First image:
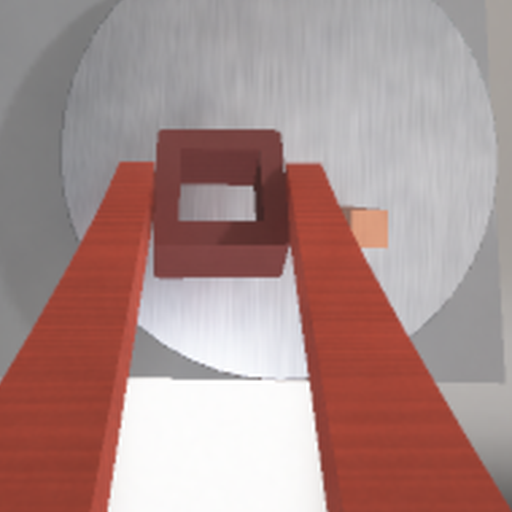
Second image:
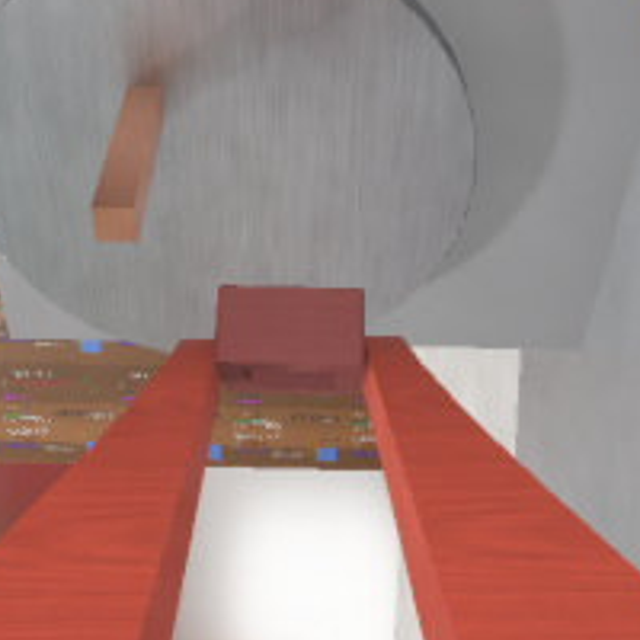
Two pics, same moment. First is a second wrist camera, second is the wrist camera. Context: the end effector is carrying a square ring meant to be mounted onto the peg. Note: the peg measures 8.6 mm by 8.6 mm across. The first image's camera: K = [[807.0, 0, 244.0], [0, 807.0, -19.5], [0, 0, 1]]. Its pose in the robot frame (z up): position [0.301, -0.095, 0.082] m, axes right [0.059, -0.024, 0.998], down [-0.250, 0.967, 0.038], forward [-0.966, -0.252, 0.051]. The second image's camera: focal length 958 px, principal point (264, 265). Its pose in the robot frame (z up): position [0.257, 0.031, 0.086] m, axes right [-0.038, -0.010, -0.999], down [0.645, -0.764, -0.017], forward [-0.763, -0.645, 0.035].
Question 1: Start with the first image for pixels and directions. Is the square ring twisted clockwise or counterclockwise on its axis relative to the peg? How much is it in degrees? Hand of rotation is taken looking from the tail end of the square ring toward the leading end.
2° counterclockwise
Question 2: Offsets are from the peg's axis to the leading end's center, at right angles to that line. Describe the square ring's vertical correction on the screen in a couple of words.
Move it down
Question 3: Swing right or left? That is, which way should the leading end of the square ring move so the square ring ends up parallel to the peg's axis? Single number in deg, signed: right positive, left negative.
2
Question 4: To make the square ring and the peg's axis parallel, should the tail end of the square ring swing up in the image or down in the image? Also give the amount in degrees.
31° down
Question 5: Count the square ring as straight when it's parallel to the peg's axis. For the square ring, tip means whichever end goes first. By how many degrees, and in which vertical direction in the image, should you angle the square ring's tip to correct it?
31° up
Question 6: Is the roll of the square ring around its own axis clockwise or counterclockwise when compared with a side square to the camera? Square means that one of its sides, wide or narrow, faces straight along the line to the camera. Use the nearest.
counterclockwise
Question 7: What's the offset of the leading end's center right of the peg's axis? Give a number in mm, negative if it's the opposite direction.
-36
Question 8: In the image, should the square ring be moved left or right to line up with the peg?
Right
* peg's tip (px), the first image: (369, 228)
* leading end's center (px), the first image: (217, 219)
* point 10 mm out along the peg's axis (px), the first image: (379, 231)
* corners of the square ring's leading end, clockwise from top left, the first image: (157, 165), (274, 166), (283, 278), (152, 279)
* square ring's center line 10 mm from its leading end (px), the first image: (220, 193)
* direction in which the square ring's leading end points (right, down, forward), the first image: [-0.08, 0.71, 0.70]
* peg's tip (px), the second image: (114, 225)
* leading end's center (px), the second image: (293, 307)
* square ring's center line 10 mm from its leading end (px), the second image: (291, 360)
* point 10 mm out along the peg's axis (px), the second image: (106, 257)
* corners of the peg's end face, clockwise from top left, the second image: (90, 208), (133, 208), (137, 242), (96, 241)
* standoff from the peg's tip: 21 mm
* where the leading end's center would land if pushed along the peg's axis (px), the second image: (295, 236)
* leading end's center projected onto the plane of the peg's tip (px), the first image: (214, 216)
